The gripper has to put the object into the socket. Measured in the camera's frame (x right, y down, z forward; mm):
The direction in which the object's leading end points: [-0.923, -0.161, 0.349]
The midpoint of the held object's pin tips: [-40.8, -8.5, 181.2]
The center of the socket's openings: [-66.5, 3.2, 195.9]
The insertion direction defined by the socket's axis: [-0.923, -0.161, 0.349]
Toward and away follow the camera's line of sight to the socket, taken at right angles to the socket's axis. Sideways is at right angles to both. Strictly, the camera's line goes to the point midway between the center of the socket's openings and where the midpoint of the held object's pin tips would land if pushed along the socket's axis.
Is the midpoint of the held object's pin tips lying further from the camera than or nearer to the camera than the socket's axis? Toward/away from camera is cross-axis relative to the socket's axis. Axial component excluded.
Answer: Nearer
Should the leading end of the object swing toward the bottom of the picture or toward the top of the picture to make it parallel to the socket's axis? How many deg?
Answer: 0°
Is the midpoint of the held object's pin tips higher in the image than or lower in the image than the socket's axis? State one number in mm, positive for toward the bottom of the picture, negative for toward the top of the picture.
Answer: -16
